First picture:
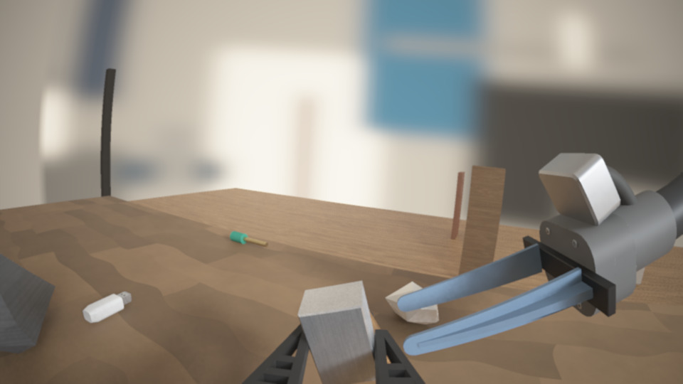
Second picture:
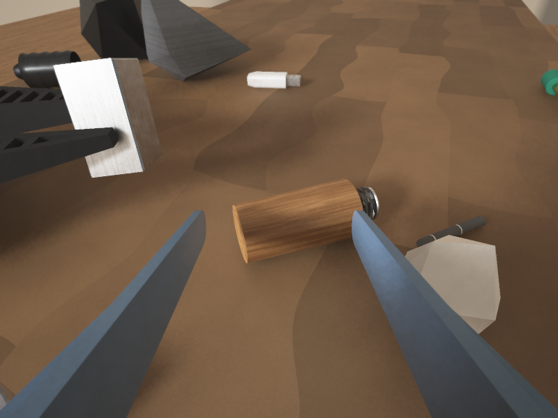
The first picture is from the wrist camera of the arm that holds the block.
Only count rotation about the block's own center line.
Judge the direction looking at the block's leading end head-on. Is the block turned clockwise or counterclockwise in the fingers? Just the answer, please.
Clockwise
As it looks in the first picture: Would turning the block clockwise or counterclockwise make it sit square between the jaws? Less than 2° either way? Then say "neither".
Clockwise
